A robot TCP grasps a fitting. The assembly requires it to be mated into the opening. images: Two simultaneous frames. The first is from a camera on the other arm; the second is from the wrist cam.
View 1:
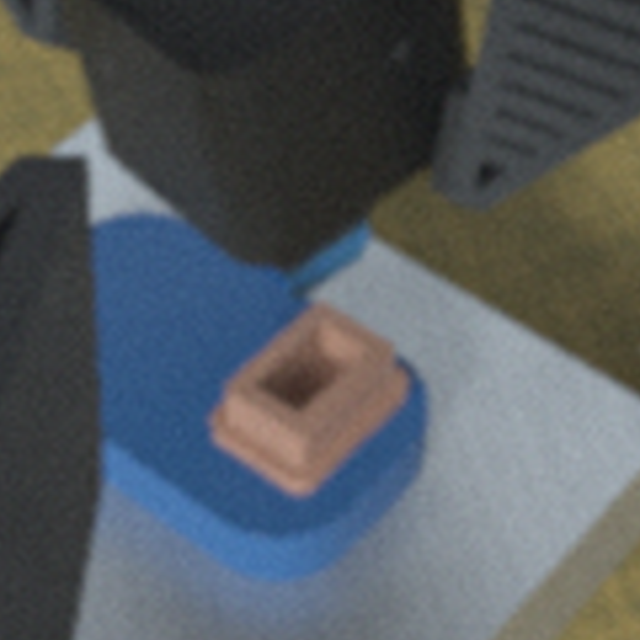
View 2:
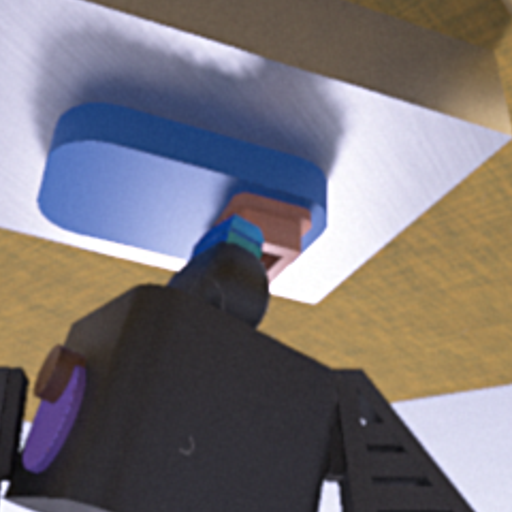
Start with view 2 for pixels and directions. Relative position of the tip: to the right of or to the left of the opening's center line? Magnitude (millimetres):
Left, 4.7 mm
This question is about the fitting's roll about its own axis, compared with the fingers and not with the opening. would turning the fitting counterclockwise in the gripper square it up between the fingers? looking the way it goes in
yes
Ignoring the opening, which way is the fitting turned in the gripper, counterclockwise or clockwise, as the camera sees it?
It's turned clockwise in the gripper.
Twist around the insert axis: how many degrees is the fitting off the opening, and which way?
12°, clockwise
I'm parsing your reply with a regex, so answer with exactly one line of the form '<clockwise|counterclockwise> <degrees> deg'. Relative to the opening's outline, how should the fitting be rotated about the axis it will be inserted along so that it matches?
counterclockwise 12 deg
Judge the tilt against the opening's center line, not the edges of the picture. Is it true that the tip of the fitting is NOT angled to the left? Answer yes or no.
yes
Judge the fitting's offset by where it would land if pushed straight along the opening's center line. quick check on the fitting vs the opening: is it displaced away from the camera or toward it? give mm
toward the camera, 15.9 mm
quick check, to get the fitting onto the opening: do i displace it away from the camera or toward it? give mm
away from the camera, 15.9 mm
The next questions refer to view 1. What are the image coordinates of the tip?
(317, 268)
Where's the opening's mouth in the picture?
(311, 366)
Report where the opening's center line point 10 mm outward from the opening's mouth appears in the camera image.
(313, 317)
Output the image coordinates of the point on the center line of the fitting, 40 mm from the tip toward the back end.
(269, 41)
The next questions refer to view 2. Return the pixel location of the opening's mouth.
(252, 266)
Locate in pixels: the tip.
(231, 230)
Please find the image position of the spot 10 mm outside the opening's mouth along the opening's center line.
(250, 310)
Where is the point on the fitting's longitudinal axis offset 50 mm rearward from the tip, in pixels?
(153, 503)
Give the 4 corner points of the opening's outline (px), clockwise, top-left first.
(249, 247), (283, 256), (256, 284), (224, 277)
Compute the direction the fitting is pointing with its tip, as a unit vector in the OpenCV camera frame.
[0.27, -0.81, 0.51]
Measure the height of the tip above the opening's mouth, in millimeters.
1.1 mm
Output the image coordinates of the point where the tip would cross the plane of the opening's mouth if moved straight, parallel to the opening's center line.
(231, 225)
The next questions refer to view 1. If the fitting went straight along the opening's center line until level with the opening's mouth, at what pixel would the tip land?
(317, 274)
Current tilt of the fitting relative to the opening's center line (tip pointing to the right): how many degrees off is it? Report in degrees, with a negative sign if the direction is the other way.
10
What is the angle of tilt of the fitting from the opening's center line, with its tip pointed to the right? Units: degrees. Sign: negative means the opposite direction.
10
